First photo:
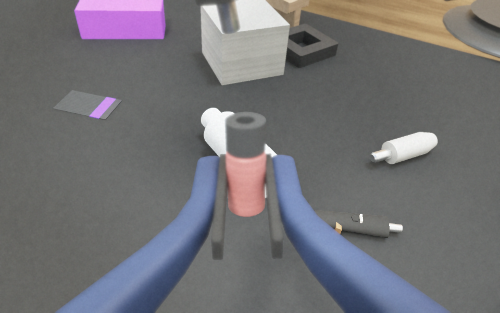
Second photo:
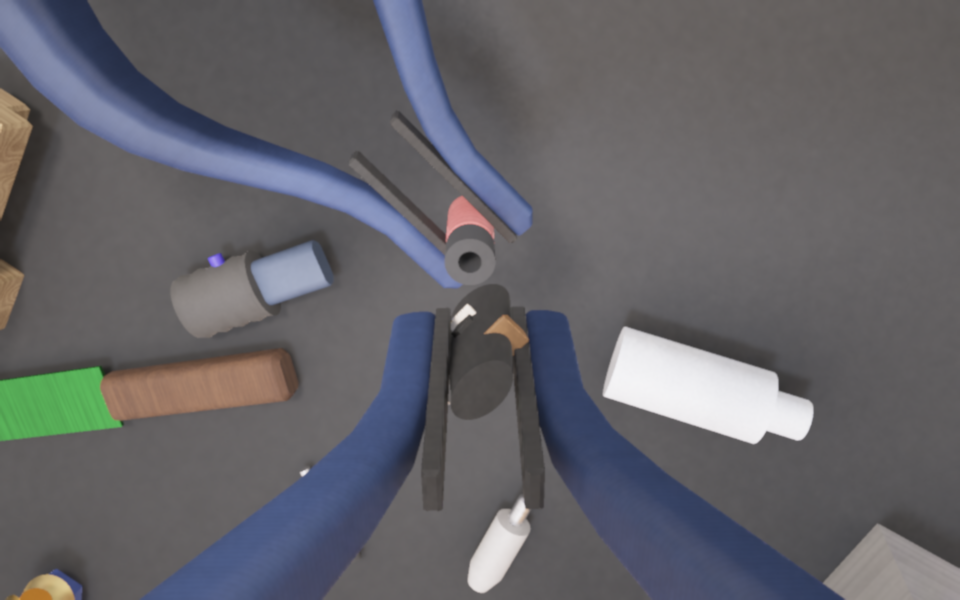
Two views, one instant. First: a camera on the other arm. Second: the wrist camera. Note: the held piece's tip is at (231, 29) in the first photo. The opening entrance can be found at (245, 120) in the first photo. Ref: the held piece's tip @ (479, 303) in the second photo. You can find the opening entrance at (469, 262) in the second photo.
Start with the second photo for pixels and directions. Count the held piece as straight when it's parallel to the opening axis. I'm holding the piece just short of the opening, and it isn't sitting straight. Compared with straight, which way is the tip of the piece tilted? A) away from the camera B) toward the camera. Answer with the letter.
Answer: A
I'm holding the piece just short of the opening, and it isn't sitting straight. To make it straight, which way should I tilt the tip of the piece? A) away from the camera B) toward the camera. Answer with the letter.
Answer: B
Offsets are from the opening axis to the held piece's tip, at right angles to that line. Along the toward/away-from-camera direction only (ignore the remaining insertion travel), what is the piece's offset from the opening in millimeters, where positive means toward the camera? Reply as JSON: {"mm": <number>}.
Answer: {"mm": 1.9}
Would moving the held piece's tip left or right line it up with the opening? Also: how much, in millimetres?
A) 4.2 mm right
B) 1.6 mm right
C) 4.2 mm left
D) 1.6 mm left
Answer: D
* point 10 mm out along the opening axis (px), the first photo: (244, 76)
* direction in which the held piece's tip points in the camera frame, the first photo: [0.17, 0.76, 0.63]
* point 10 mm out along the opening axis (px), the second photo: (469, 287)
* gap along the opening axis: 19.6 mm
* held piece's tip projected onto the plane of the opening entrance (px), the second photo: (478, 252)
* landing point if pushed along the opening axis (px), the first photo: (234, 120)
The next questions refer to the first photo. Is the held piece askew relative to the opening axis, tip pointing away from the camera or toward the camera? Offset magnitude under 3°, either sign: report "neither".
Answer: away
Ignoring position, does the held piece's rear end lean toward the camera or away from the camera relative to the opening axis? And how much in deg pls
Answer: toward, 10°
